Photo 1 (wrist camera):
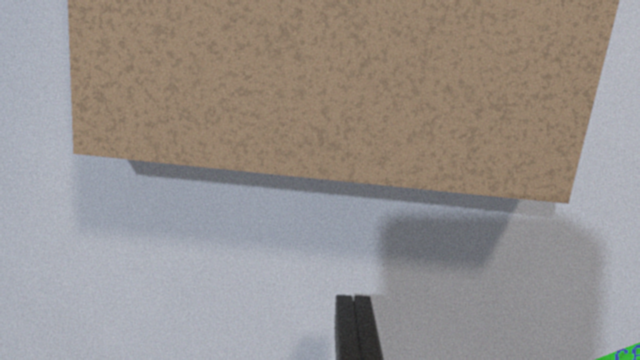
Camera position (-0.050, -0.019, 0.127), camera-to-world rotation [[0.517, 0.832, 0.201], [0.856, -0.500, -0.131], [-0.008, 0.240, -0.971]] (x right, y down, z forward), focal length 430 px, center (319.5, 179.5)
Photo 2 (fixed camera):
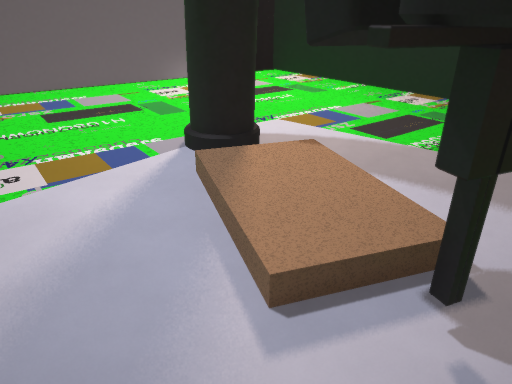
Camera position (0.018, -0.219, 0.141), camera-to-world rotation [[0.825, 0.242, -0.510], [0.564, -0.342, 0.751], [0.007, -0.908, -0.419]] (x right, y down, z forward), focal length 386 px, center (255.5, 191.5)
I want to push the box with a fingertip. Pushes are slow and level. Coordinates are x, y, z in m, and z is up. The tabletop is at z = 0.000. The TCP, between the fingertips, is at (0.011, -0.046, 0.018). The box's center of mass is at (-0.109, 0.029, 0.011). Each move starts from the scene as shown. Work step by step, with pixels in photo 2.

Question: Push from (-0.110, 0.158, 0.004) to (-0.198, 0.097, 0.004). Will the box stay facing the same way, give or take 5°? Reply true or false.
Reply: Center of mass: (298, 195)
Path: (356, 157) to (255, 157)
Looking along the push, its line passes 0.107 m right of the center of mass.
Pushing on the right turns it counterclockwise.
Answer: false

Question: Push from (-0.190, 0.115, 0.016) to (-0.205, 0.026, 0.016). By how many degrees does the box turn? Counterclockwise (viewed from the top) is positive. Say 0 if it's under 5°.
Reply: Center of mass: (298, 195)
Path: (271, 143) to (204, 164)
Looking along the push, its line passes 0.094 m right of the center of mass.
Pushing on the right turns it counterclockwise.
Answer: 18

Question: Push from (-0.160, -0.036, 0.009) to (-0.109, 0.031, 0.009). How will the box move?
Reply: Center of mass: (298, 195)
Path: (194, 211) to (299, 196)
Looking along the push, its line passes 0.002 m left of the center of mass.
That leaves almost no lever to turn it.
Answer: It slides along with almost no turn.

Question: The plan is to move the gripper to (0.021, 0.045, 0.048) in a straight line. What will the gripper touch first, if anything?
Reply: Path of the gripper's tip: (444, 298) to (504, 183)
Height above the table: 0.018 m to 0.048 m
Nothing is in the way.
Answer: Nothing

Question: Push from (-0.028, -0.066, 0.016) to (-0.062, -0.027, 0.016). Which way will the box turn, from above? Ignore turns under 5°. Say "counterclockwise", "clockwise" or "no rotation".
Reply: Center of mass: (298, 195)
Path: (352, 293) to (323, 238)
The line of the push goes through the center of mass.
That leaves almost no lever to turn it.
Answer: no rotation

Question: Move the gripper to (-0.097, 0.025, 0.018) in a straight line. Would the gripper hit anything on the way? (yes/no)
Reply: Path of the gripper's tip: (444, 298) to (311, 192)
Height above the table: 0.018 m to 0.018 m
After 0.033 m, a finger hits the box at (398, 248).
Answer: yes
